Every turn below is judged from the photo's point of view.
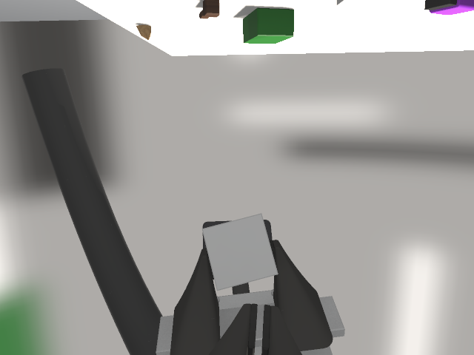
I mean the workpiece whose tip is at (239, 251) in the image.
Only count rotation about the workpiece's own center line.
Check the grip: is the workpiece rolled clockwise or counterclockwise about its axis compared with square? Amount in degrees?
Counterclockwise, 8°
